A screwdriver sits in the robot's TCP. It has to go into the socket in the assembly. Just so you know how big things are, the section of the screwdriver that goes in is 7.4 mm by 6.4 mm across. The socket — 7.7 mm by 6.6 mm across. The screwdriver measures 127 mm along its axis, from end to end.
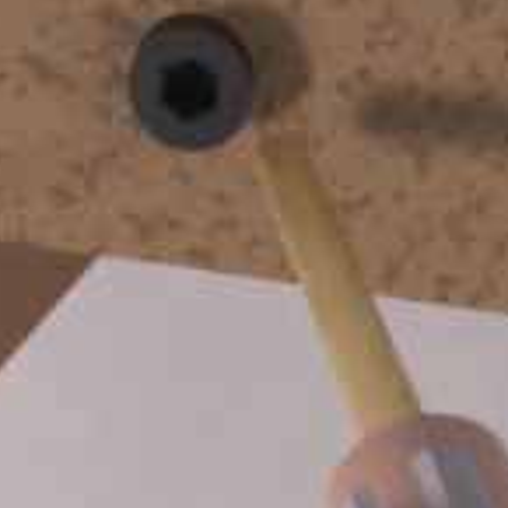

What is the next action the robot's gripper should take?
Tilt the screwdriver's back end 11° to the left and 12° toward the top of the picture, pivoting on its tip. Shift the screwdriver 1.11 cm to the left and 0.73 cm toward the top of the picture. Then guide it straight in.

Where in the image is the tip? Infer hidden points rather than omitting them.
(280, 155)

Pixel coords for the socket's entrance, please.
(189, 90)

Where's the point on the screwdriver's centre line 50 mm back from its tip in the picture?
(365, 360)

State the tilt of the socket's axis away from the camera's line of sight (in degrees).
14°

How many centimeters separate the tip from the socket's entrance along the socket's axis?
Unclear from nearly end-on: probably 0.00 to 1.60 cm. A side view would help.

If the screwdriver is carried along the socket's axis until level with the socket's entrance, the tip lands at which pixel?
(280, 144)

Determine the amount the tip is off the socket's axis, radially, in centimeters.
1.33 cm
